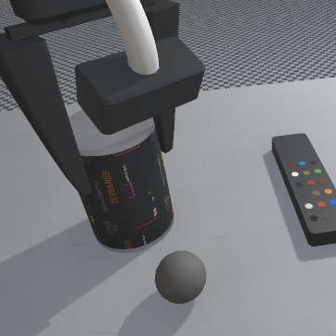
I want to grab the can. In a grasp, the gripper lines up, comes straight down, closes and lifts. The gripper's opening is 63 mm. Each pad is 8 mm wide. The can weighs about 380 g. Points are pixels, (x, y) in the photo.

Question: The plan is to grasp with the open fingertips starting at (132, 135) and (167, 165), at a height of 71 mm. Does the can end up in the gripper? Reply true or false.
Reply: false
